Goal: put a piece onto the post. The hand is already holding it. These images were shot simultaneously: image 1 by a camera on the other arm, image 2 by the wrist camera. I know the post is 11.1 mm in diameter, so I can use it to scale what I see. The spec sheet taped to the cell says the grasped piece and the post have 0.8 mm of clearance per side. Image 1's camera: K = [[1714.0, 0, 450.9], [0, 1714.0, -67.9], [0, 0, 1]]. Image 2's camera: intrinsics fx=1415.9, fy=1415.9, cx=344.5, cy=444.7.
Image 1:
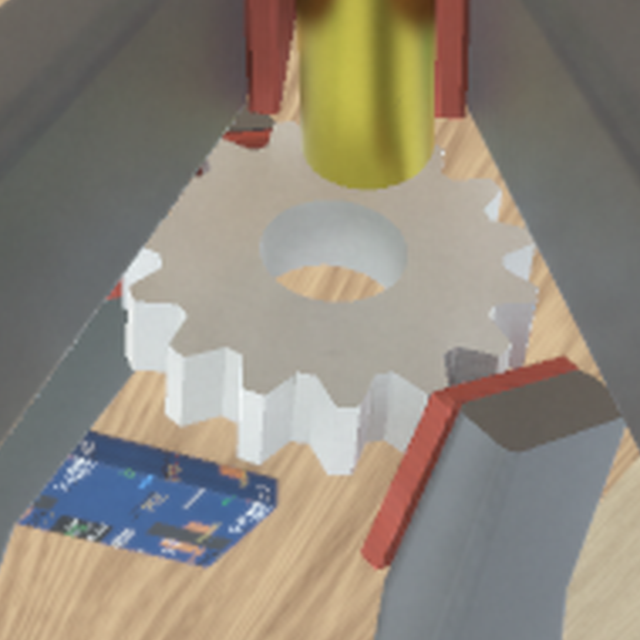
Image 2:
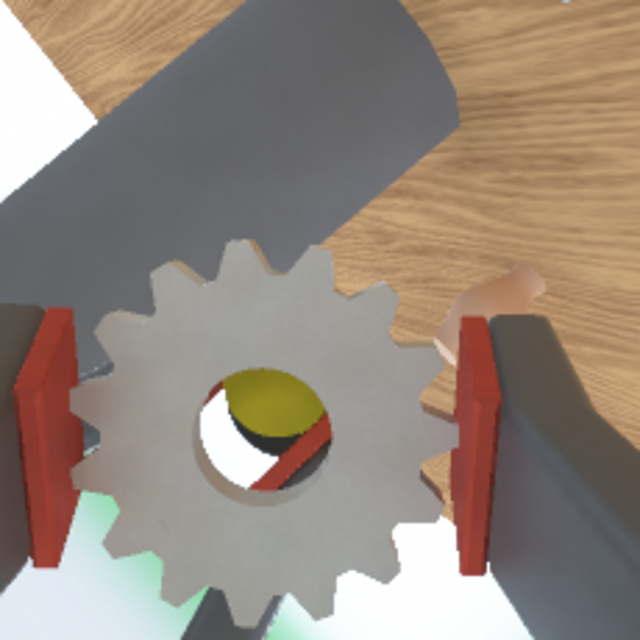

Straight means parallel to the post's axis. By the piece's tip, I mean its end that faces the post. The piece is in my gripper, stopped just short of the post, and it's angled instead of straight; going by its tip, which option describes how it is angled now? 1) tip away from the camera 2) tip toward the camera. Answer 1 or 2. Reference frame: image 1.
1
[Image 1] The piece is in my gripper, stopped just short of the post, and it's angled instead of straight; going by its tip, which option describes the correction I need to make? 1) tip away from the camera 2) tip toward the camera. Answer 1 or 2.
2
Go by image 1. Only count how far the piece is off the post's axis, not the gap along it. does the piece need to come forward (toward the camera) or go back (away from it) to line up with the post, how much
back, 3.3 mm
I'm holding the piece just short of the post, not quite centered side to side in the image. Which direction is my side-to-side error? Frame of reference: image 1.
Leftward.
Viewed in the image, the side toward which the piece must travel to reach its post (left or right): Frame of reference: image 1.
Right
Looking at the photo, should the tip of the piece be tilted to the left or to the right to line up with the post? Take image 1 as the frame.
To the left.
